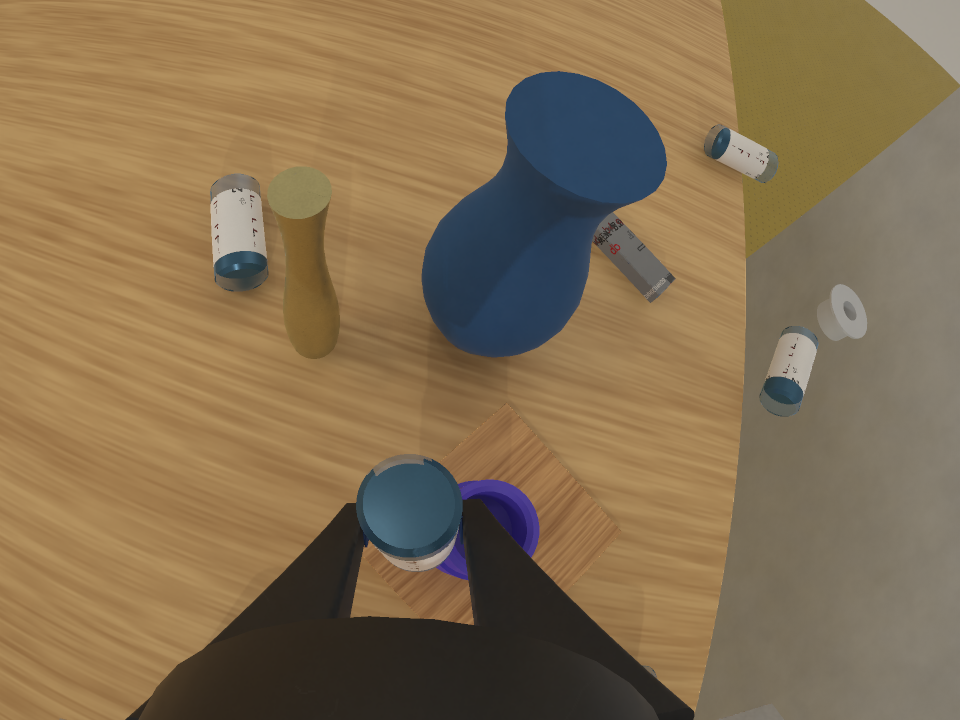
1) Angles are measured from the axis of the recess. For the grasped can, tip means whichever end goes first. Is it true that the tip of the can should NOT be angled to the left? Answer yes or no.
no

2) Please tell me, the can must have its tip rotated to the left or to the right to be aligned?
To the left.

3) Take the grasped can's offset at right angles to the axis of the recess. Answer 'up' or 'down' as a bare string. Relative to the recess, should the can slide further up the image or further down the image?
up

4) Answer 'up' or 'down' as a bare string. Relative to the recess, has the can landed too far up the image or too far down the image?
down

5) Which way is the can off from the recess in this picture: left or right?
left

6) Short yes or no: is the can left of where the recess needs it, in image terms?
Yes

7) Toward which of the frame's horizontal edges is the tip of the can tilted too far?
Toward the bottom edge

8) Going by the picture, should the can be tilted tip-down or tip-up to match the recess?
tip-up

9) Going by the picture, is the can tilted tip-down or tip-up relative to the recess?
tip-down
